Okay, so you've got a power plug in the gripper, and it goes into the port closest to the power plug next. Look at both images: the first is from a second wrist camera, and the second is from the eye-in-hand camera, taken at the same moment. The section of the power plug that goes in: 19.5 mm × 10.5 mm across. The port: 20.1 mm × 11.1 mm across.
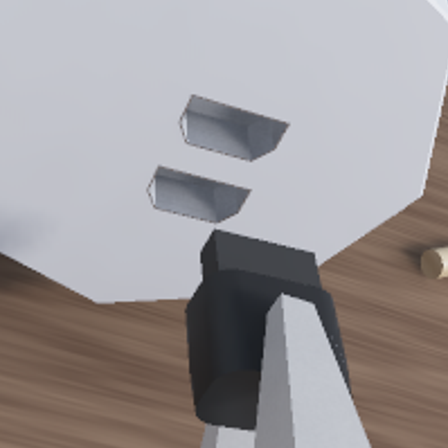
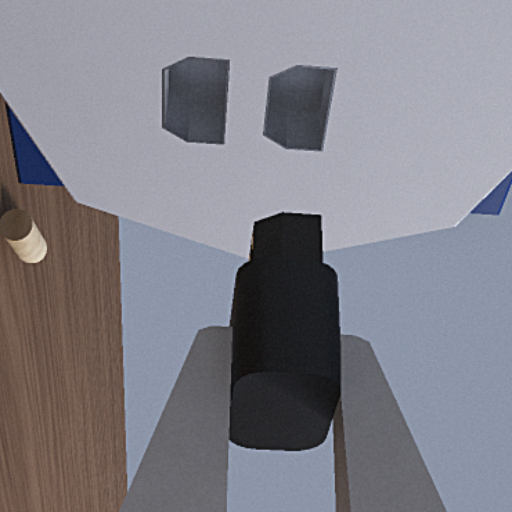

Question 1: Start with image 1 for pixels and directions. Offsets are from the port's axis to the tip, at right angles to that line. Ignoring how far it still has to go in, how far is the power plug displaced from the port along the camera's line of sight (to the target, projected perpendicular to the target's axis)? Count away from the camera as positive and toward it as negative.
+3.7 mm

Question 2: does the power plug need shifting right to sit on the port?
no

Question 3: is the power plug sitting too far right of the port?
yes
